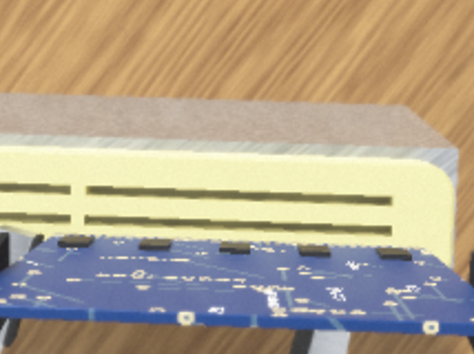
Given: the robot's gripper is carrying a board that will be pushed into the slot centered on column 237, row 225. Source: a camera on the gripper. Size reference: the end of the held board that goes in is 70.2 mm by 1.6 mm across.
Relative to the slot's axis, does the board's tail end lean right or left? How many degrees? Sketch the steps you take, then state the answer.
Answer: Leading end at [240, 244]
50 mm back along its center line: [238, 293]
If it were straight, that would be at [225, 289]
The difference has a component of 12.5 px right
At about 7.03 px/mm, that's 12.5 / 7.03 = 1.8 mm
Its tail end leans asin(1.8 / 50) = 2° that way, so its leading end points left
Final answer: right, 2°
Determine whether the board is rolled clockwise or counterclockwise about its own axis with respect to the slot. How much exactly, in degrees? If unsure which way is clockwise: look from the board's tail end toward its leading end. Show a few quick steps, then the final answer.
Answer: Across its leading end, its midline runs from [62, 237] to [417, 251]
Matched to the slot, that would run from [62, 238] to [417, 250]
So it's rolled about 0°
Final answer: 0°
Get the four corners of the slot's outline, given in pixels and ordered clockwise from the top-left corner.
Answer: [87, 215], [388, 226], [388, 236], [87, 225]
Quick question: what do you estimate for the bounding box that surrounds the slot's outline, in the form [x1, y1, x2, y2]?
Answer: [87, 215, 388, 236]
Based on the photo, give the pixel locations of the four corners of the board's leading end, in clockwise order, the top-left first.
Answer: [63, 233], [417, 247], [417, 255], [62, 241]
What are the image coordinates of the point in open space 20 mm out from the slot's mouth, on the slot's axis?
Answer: [233, 236]
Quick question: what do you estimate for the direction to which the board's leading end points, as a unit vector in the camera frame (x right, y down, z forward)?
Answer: [0.01, -0.05, 1.00]
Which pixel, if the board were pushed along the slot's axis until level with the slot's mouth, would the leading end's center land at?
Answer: [247, 220]
